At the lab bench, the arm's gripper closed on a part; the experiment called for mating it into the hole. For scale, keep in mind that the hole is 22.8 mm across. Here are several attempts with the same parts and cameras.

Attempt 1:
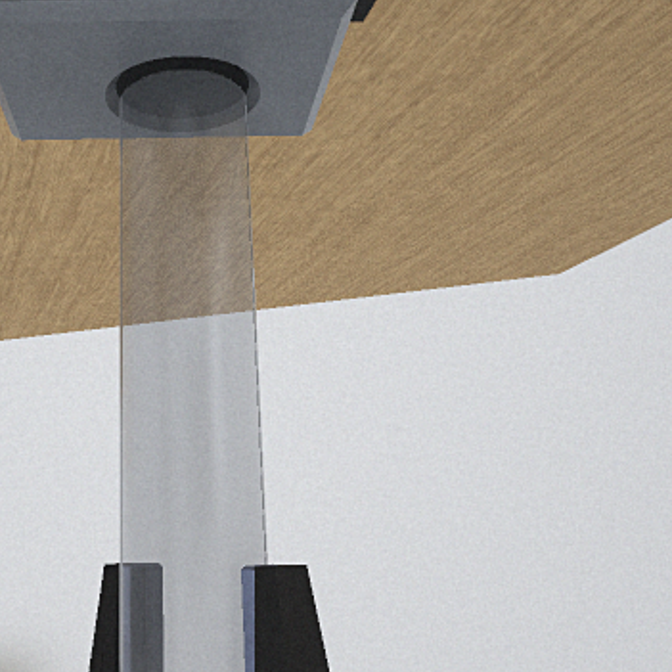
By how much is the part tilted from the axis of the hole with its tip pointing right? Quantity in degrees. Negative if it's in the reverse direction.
0

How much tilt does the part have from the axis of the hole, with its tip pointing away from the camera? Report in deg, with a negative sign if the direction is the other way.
0

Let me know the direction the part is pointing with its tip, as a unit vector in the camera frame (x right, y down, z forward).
[-0.01, -0.96, 0.28]

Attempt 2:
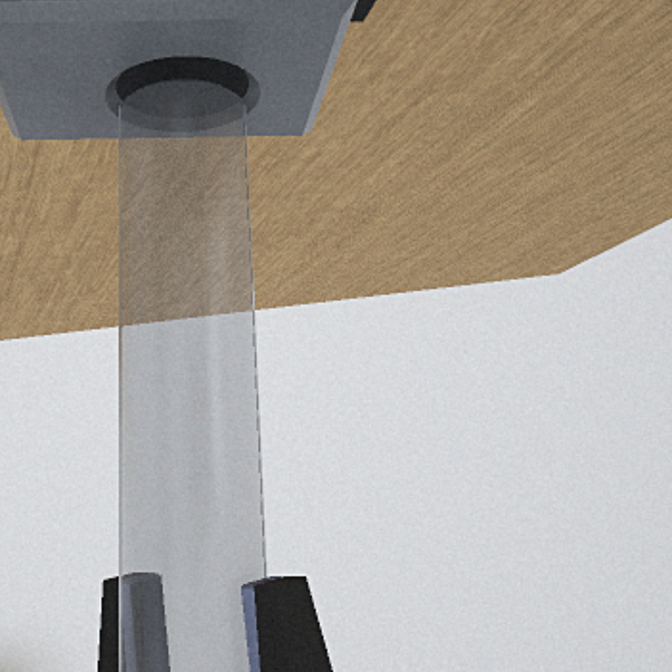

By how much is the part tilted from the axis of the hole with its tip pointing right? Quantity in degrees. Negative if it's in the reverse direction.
0

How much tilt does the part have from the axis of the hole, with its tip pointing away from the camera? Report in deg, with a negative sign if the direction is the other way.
0

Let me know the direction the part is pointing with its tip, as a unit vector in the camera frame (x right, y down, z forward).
[-0.01, -0.96, 0.28]

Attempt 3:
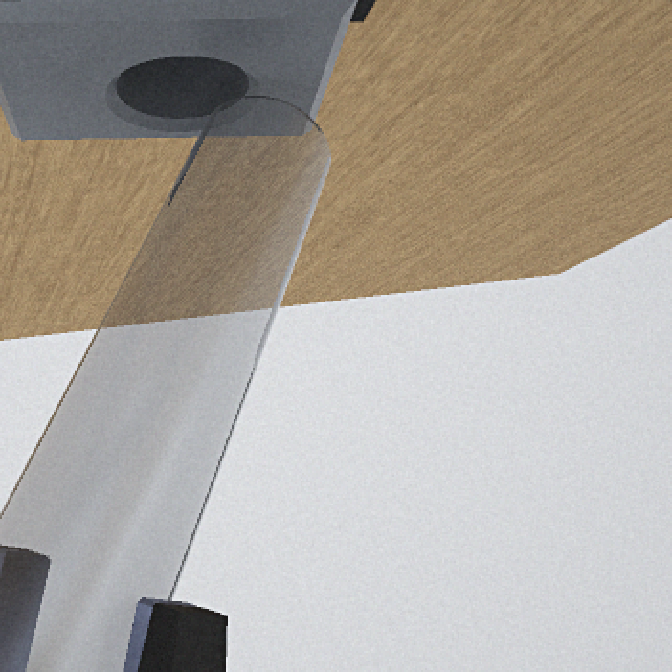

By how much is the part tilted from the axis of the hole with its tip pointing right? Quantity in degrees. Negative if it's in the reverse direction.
+19

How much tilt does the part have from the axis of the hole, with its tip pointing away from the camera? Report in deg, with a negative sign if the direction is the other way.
+26

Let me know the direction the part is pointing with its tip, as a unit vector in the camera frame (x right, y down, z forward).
[0.35, -0.72, 0.60]

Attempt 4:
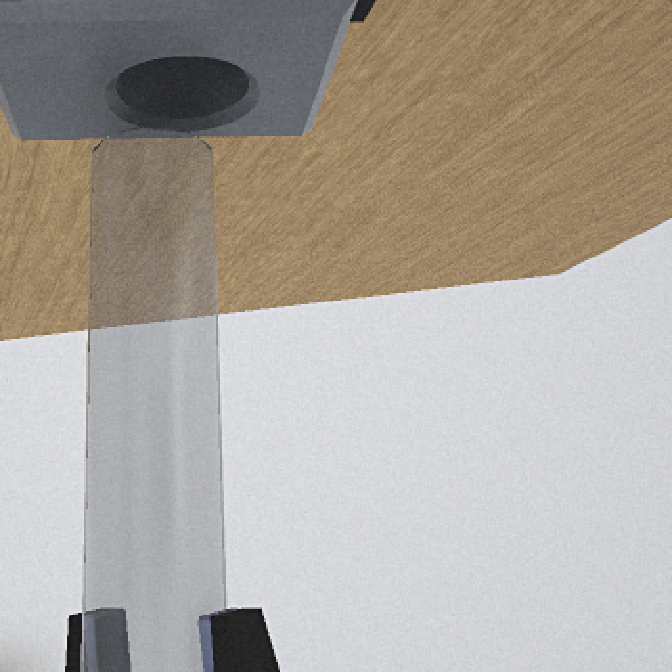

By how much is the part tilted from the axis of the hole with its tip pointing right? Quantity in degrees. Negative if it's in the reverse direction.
0

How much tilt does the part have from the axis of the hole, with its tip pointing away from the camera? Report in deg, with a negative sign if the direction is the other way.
+2

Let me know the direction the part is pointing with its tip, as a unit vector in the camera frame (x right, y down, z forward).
[-0.01, -0.95, 0.31]

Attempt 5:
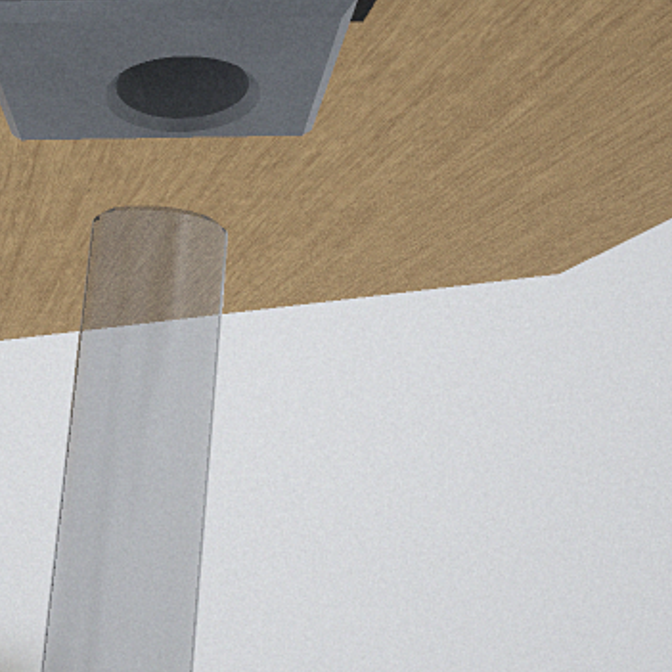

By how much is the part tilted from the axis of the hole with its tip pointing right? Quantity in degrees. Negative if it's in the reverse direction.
+6

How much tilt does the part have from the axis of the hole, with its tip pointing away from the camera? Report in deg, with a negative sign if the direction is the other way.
-4

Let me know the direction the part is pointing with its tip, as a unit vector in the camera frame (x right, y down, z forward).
[0.09, -0.97, 0.21]

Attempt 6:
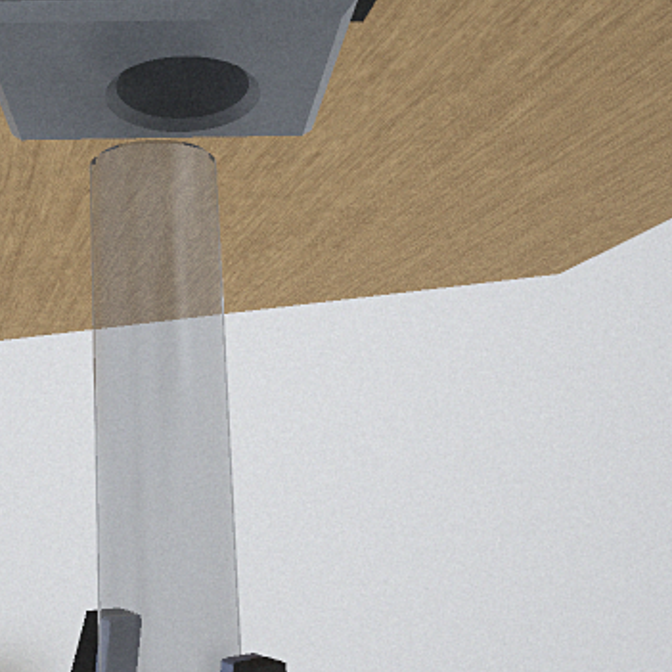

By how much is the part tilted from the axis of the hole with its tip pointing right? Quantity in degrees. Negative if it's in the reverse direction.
-1

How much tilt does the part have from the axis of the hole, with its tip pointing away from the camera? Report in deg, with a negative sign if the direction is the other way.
-4

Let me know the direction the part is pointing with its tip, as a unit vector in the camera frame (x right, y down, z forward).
[-0.04, -0.98, 0.21]

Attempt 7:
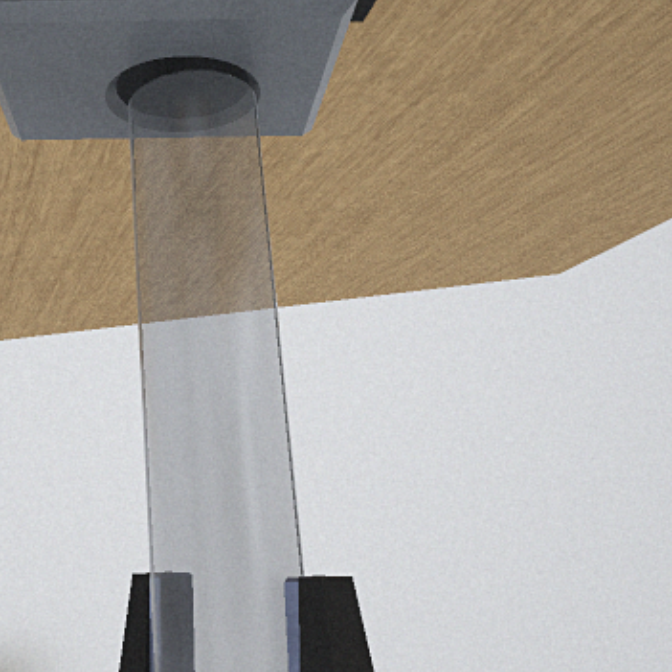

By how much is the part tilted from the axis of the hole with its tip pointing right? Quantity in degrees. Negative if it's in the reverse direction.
-2

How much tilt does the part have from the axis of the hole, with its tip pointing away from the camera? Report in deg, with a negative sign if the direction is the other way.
+2

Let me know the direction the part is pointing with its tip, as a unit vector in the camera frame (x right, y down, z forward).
[-0.05, -0.95, 0.32]

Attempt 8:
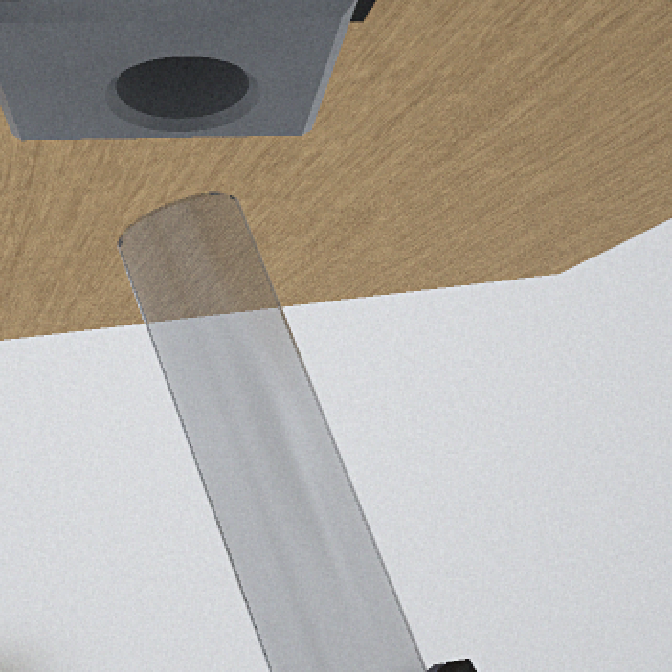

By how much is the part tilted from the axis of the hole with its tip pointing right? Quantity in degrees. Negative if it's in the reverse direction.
-19

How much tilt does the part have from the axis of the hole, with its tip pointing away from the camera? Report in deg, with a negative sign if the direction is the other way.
-2

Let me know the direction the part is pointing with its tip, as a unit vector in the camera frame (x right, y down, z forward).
[-0.33, -0.91, 0.25]
